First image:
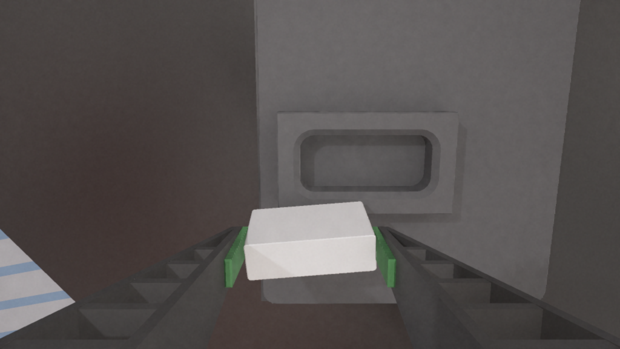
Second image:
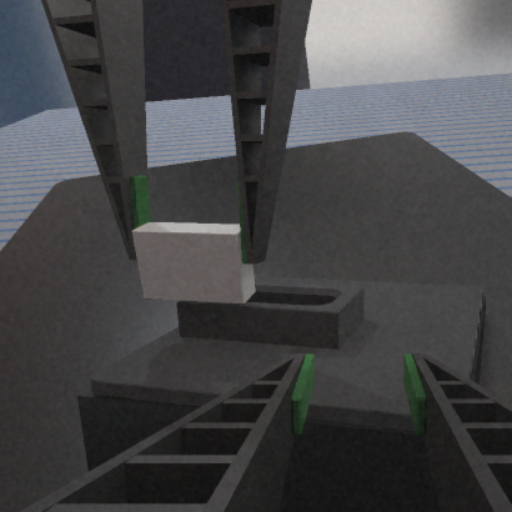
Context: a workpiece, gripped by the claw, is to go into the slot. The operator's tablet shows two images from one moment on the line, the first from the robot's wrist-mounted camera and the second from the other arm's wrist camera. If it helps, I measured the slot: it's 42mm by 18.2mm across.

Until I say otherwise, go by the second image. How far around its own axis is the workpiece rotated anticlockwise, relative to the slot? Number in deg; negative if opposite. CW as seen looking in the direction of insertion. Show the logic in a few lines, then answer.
Across its leading end, its midline runs from (151, 292) to (250, 297)
Matched to the slot, that would run from (153, 291) to (249, 299)
So it's rolled about 4° anticlockwise
=> 4

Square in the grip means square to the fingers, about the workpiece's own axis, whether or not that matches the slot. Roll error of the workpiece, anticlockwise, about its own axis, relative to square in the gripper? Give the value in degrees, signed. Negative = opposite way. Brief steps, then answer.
Across its leading end, its midline runs from (151, 292) to (250, 297)
Square in the fingers, that would run from (153, 291) to (249, 299)
So it's rolled about 4° anticlockwise
=> 4

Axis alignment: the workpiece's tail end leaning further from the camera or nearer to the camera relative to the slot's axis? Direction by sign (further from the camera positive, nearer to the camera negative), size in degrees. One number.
-8

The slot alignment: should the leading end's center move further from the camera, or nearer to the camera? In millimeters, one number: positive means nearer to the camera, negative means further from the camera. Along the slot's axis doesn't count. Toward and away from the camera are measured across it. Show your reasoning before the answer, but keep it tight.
The second image: leading end at (200, 295), slot at (274, 294)
The first image: leading end at (308, 220), slot at (366, 164)
Let g be the gap along the axis, d the offset away from the second image's camera, and s the offset to the right in the second image
s ≈ -24.2 mm
In the second image it looks 1.0 mm out along the axis: 0.97 g + 0.25 d + 0.02 s = 1.0
In the first image it looks 2.1 mm out along the axis: 0.22 g - 0.95 d + 0.21 s = 2.1
Solving: g = 3.3 mm, d = -6.8 mm
=> -6.8
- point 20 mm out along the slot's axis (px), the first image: (377, 177)
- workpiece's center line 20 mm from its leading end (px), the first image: (310, 253)
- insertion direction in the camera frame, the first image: [-0.01, -0.19, 0.98]
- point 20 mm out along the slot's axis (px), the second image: (271, 237)
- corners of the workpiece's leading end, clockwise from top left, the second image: (143, 299), (160, 286), (256, 291), (244, 304)
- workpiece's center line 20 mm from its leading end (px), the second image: (191, 236)
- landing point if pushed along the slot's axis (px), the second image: (201, 304)
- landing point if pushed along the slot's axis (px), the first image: (308, 217)
